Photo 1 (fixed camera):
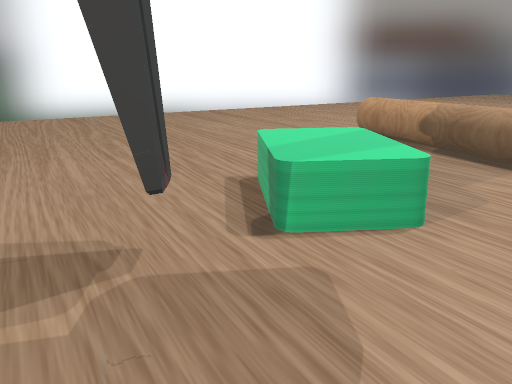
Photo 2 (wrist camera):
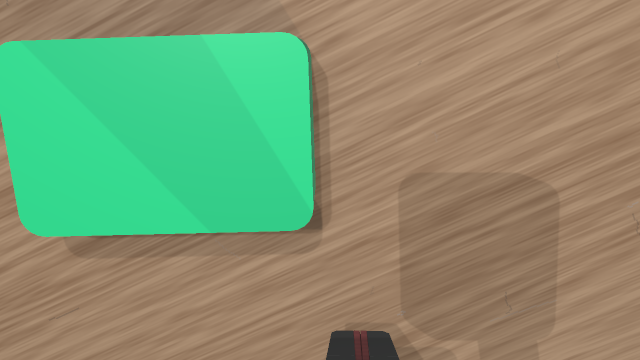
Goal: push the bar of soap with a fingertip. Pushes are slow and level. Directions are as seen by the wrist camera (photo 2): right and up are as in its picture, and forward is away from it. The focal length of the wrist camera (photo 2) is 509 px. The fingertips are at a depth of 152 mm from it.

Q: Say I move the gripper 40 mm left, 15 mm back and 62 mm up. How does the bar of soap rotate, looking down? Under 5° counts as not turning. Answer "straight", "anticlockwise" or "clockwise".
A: anticlockwise
